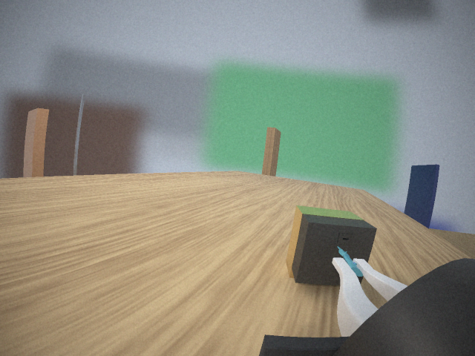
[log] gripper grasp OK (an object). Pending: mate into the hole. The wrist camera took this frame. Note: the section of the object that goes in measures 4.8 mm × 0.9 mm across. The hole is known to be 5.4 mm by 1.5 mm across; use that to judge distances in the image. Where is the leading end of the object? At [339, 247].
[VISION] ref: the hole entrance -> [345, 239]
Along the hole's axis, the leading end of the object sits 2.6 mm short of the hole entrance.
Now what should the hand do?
Tilt the object's tail end 3° to the right, pivoting on its tip. Turn it 31° anticlockwise, as seen from its tail end. Move the object 5.5 mm to the right and 6.0 mm toward the top of the picture. Then slide it straight in.
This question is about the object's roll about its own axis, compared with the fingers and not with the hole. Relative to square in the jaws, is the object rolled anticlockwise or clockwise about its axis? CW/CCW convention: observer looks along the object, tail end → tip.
clockwise
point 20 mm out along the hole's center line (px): [355, 248]
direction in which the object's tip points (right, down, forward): [0.16, -0.06, 0.99]
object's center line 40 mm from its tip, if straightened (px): [358, 271]
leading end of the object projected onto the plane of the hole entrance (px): [338, 246]
